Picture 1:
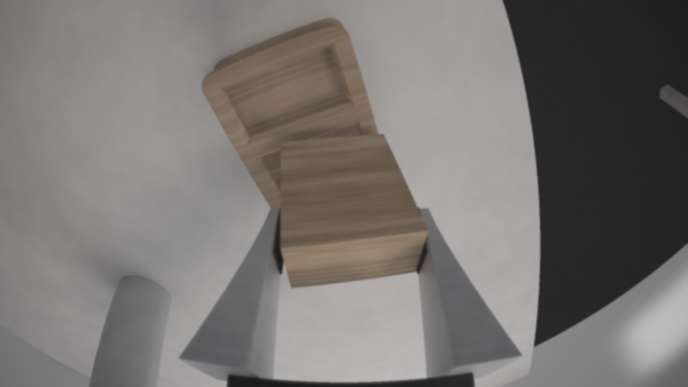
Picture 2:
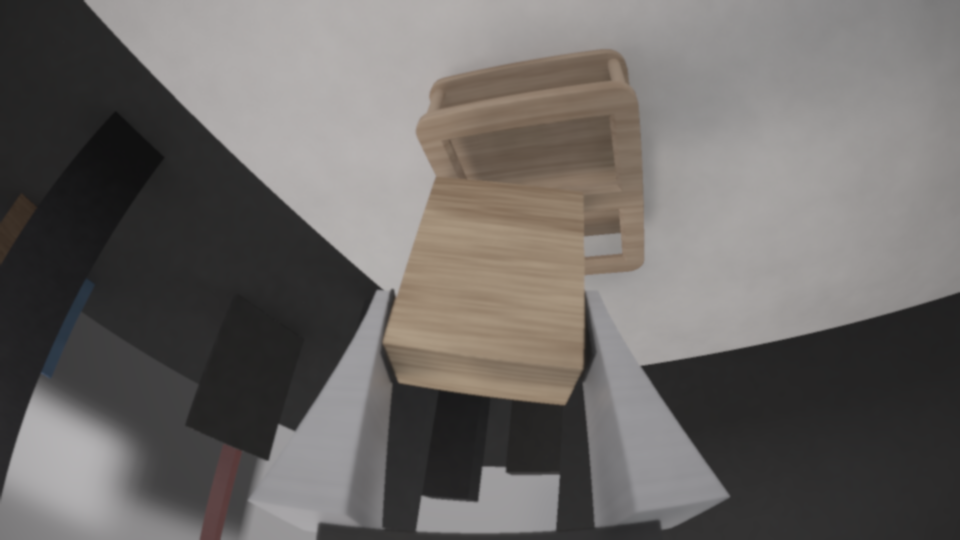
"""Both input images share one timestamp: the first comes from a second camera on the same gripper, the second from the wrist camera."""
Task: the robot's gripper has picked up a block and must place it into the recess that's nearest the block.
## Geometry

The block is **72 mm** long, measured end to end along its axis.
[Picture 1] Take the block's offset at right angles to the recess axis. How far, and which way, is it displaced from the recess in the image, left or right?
11 mm right

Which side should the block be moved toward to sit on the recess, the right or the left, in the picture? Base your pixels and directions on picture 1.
left

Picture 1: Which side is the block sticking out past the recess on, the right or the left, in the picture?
right

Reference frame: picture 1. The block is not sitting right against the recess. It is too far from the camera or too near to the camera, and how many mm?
Too near to the camera, by 12 mm.

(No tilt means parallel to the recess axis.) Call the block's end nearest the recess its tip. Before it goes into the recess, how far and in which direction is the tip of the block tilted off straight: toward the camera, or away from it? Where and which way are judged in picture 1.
2° toward the camera

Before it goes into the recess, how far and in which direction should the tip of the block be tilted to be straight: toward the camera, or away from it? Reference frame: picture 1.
2° away from the camera

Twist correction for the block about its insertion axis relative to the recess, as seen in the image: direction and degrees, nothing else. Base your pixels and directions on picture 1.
counterclockwise 17°

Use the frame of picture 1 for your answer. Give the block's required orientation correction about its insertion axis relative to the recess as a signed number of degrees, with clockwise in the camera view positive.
-17°

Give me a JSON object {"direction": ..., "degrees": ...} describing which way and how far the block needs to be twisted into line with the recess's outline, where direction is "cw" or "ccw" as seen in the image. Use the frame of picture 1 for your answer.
{"direction": "ccw", "degrees": 17}

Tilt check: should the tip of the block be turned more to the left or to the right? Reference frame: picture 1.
right

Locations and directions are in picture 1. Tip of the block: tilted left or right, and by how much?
Left by 2°
